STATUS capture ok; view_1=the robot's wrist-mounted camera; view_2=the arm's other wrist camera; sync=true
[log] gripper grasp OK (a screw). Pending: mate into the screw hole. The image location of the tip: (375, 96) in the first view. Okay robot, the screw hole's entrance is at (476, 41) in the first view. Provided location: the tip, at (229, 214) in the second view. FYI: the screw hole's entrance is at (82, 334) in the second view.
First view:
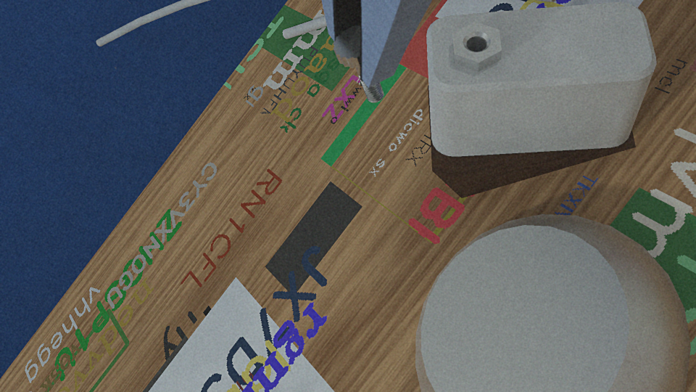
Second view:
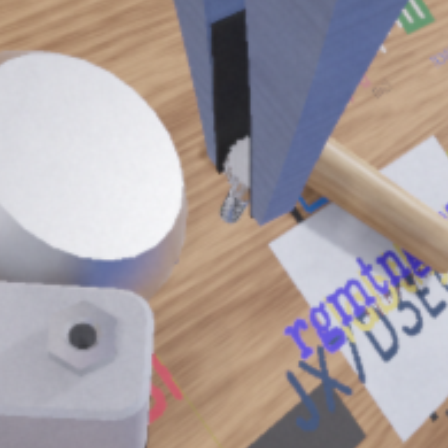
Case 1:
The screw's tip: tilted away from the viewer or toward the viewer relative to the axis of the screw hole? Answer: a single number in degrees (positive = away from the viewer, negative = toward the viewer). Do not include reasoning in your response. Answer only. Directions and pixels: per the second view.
+4

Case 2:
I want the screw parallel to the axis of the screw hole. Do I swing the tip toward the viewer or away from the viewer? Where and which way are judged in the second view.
toward

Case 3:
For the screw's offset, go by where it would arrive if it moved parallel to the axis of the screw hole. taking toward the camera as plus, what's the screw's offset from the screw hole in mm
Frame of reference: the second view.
-27 mm

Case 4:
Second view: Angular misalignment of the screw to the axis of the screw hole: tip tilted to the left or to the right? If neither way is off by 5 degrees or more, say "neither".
left

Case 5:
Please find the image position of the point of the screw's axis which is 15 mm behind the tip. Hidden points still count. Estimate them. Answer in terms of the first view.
(362, 59)

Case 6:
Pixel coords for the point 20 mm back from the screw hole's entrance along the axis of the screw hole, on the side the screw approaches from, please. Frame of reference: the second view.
(78, 291)

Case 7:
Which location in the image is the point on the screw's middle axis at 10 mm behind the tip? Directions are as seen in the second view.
(241, 192)

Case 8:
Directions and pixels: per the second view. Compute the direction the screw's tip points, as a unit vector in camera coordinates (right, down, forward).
[-0.26, 0.31, 0.92]

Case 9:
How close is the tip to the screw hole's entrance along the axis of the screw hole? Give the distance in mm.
10 mm

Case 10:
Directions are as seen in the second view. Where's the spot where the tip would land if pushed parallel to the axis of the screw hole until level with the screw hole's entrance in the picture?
(224, 238)

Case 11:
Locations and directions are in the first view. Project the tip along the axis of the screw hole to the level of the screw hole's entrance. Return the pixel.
(378, 117)

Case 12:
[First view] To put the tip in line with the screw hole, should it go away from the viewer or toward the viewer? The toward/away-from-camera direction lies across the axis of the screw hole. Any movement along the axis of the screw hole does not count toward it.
away
